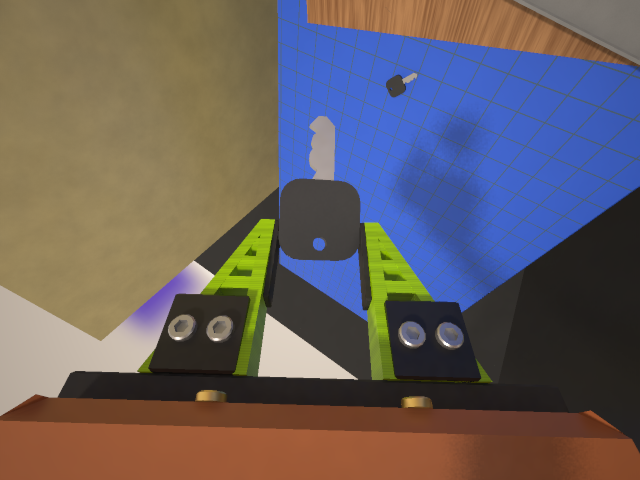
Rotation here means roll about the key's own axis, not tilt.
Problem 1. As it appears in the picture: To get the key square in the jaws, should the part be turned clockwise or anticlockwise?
anticlockwise
